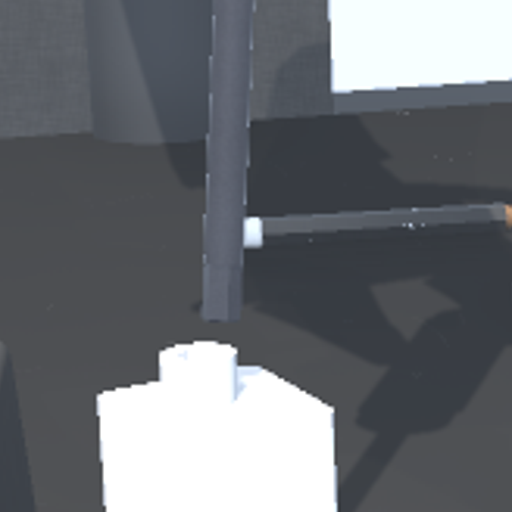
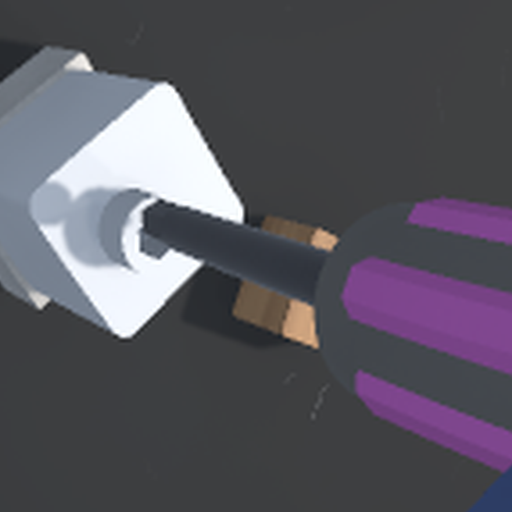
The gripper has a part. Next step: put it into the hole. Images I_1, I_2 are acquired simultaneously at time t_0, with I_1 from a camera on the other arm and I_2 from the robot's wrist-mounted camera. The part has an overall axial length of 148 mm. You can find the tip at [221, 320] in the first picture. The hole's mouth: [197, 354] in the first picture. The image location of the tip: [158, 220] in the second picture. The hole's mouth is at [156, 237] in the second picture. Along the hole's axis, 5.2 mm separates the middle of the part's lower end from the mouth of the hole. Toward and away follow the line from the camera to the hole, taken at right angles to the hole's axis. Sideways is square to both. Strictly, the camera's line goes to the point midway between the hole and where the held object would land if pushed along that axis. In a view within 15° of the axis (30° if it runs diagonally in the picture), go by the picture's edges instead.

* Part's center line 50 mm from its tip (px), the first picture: [232, 33]
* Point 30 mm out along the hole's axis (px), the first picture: [188, 185]
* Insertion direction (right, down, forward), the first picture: [0.03, 0.97, 0.22]
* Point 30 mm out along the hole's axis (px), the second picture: [263, 274]
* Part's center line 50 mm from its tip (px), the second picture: [303, 272]
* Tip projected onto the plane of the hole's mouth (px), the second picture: [142, 214]
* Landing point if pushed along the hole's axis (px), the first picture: [222, 349]
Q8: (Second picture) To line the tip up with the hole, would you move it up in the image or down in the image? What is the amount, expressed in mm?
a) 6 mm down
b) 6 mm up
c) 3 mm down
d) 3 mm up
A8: c
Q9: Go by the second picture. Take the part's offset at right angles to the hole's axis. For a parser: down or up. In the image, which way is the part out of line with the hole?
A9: up
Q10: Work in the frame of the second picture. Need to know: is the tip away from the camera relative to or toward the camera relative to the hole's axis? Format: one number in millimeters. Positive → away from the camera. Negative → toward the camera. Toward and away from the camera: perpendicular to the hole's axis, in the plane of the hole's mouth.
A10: -4
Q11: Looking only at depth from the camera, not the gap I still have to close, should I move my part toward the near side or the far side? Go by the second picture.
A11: Toward the far side.
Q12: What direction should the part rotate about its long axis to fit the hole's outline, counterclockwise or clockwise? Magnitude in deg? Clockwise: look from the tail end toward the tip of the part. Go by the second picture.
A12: Counterclockwise, 7°
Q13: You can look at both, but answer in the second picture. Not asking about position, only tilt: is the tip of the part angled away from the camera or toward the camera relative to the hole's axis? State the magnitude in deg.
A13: Away, 11°
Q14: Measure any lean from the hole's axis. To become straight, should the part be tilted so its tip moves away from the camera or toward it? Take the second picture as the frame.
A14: It should be tilted so its tip moves toward the camera.
